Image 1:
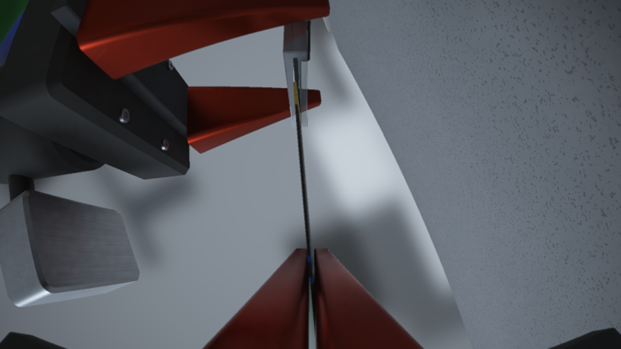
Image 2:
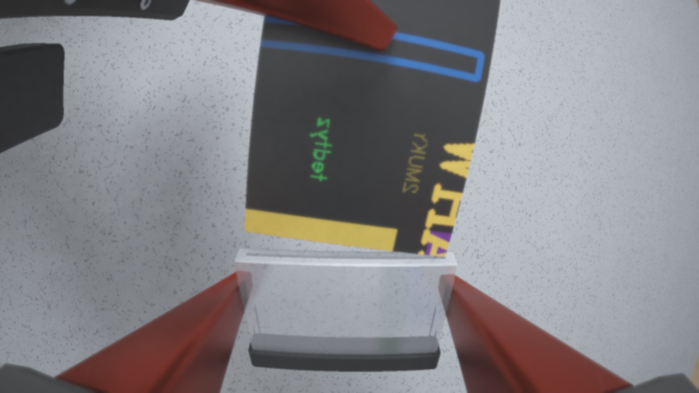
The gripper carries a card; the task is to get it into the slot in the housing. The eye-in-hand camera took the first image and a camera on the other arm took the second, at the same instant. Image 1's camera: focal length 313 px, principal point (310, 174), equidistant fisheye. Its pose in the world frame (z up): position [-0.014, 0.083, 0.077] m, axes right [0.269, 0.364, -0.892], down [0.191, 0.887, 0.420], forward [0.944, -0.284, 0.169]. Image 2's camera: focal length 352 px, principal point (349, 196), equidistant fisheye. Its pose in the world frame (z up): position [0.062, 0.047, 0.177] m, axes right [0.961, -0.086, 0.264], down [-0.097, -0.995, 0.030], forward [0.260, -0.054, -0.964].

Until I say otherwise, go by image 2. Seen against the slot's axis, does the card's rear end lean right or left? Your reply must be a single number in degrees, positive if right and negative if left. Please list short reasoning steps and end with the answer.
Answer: Tip at (346, 245)
50 mm back along its center line: (379, 46)
If it were straight, that would be at (350, 43)
The difference has a component of 30.1 px right
At about 4.54 px/mm, that's 30.1 / 4.54 = 6.6 mm
Its rear end leans asin(6.6 / 50) = 8° that way, so its tip points left
Answer: 8
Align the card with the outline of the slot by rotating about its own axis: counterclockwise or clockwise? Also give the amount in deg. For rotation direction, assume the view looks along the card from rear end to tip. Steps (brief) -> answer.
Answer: Across its tip, its midline runs from (249, 232) to (440, 256)
Matched to the slot, that would run from (250, 231) to (440, 256)
So it's rolled about 1° counterclockwise
Answer: Clockwise, 1 degree
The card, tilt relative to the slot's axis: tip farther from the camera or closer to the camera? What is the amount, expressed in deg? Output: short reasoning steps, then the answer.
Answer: If it were straight, the card would be seen about 58° from end-on
It's seen about 63° from end-on
Its rear end leans 63 - 58 = 5° farther from the camera, so its tip points closer to the camera
Answer: Closer, 5 degrees
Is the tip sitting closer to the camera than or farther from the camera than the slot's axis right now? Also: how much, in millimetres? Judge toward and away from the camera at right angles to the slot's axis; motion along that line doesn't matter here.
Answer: 0.0 mm
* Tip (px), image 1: (298, 108)
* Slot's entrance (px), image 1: (298, 98)
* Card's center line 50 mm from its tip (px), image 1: (310, 250)
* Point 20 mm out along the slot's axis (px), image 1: (297, 152)
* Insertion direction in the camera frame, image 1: [-0.01, -0.98, 0.20]
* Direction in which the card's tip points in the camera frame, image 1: [-0.09, -0.99, 0.07]
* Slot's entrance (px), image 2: (345, 257)
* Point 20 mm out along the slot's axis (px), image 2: (346, 187)
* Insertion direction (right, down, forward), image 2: [-0.02, 0.91, 0.41]
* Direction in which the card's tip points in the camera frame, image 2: [-0.15, 0.93, 0.33]
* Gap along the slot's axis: 3.7 mm
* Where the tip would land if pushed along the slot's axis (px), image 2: (346, 257)
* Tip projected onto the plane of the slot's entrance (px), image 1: (298, 99)
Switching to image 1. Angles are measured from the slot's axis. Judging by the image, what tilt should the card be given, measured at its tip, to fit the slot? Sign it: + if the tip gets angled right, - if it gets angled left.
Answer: 5°
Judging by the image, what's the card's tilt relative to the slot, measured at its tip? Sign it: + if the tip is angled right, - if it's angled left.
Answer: -5°
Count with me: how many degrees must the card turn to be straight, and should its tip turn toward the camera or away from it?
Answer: 7 degrees, away from the camera.
